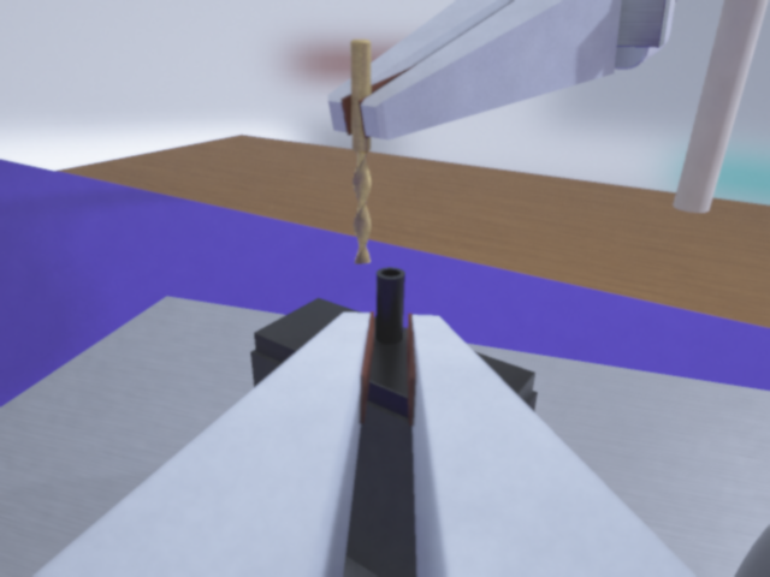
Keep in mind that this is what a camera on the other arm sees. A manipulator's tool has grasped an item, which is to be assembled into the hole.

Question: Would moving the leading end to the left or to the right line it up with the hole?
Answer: right
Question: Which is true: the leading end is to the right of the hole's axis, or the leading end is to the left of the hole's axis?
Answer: left
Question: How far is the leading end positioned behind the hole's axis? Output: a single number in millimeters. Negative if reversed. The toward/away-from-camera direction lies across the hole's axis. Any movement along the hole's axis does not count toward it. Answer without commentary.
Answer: -10
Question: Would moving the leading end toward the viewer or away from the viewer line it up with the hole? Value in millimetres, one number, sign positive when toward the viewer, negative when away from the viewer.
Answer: -10
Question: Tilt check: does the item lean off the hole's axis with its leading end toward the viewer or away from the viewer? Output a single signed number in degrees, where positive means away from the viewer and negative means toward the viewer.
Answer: 3
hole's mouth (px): x=390, y=272
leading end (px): x=362, y=262
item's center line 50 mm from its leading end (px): x=361, y=102
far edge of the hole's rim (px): x=390, y=268
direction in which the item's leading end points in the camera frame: [-0.01, 0.88, 0.48]
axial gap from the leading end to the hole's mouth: 8 mm
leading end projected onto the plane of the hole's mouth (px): x=362, y=284
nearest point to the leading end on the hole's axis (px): x=391, y=251
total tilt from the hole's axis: 3°
